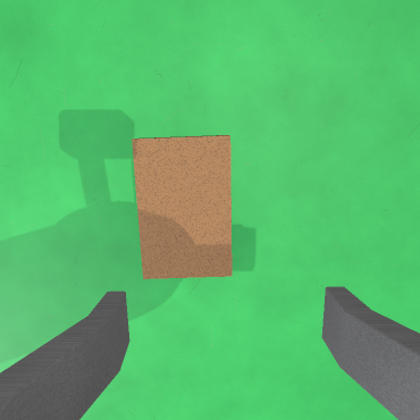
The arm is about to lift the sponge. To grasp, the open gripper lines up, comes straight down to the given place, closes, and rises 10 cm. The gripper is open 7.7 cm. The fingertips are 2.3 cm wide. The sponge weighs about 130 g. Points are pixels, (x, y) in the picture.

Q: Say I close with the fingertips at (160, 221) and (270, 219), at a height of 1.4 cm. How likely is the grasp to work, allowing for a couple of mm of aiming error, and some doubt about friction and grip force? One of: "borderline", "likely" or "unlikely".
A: unlikely
